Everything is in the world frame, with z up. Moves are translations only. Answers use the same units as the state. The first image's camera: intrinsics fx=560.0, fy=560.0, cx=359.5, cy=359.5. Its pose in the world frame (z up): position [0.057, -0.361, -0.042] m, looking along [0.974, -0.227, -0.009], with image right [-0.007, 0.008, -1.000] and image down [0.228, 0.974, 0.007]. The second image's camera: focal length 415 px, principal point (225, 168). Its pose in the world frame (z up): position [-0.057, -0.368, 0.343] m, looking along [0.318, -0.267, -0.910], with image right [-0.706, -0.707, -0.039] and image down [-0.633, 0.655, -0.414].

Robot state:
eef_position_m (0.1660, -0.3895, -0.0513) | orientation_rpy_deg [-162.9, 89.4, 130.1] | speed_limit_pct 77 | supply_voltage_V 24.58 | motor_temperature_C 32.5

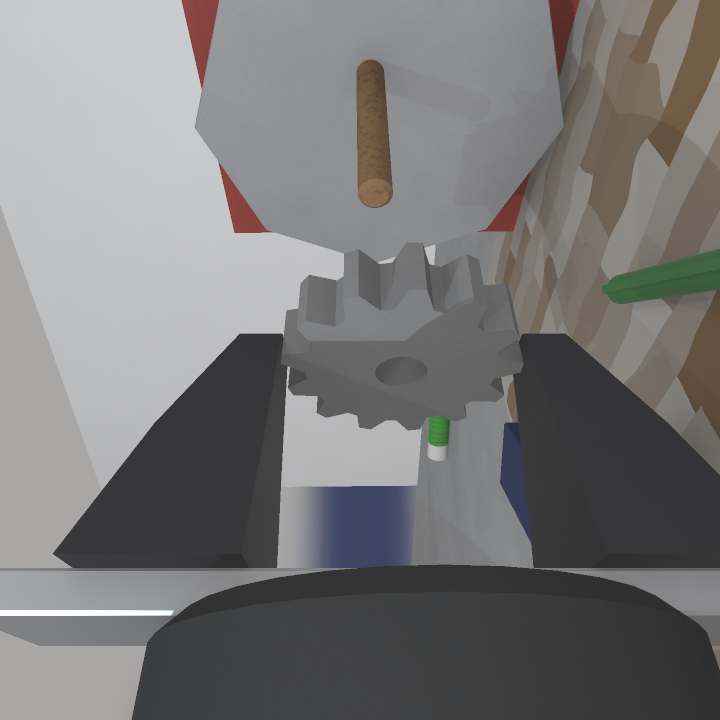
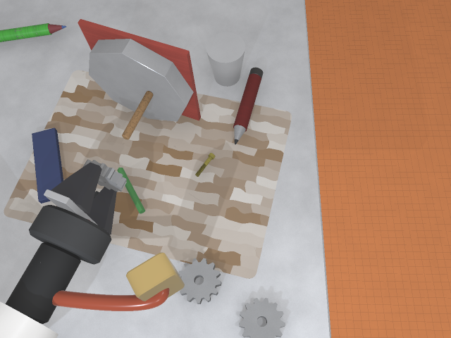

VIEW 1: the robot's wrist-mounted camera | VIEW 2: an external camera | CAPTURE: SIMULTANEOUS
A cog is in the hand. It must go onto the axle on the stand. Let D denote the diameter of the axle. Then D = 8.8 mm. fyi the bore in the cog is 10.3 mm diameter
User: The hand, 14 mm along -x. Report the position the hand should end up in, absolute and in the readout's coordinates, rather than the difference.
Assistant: (0.1520, -0.3895, -0.0513)
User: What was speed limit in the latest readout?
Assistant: 77%
